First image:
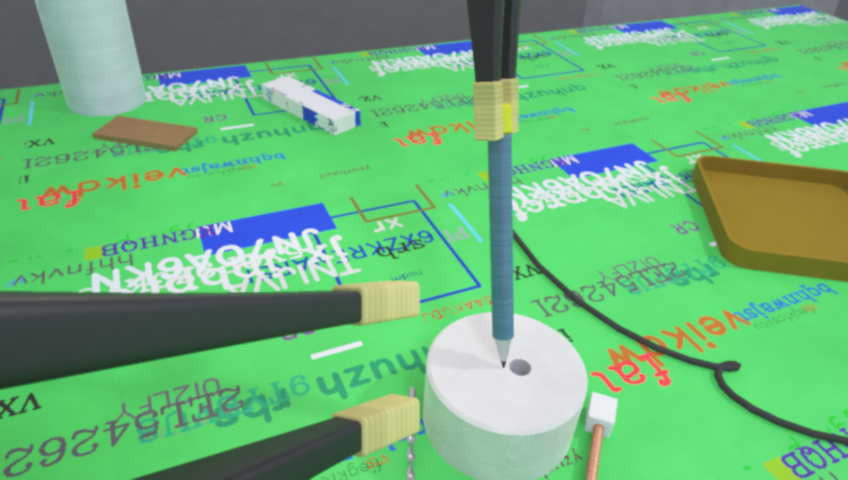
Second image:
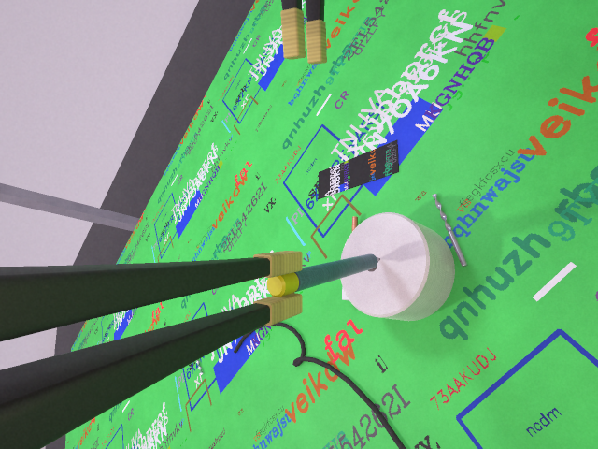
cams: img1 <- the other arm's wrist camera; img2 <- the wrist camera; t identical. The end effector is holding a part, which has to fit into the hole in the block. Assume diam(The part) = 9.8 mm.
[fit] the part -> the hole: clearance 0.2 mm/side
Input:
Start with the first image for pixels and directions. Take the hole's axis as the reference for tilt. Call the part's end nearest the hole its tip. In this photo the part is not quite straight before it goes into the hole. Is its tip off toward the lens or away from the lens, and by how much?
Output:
Toward the lens, 18°

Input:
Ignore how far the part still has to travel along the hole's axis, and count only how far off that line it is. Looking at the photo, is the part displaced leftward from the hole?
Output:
Yes

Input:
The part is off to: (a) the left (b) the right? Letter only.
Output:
a

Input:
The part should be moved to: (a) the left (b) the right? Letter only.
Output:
b

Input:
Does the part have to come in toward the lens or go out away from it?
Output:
out

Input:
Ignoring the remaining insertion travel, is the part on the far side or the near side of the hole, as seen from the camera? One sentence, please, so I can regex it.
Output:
It is on the near side.

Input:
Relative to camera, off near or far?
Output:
Near

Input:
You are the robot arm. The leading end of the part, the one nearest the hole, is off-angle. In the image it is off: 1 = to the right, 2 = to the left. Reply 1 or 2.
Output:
1

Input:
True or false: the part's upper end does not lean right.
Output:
true
